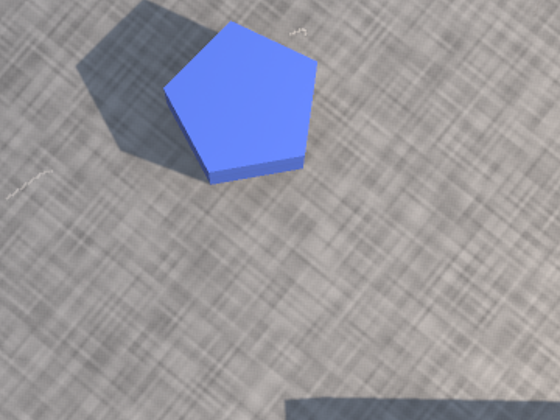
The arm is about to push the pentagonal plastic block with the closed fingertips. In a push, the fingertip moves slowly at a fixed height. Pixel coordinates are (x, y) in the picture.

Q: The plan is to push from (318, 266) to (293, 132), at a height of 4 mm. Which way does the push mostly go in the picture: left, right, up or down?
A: up

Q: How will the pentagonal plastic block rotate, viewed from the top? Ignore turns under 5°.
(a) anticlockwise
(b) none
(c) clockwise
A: a
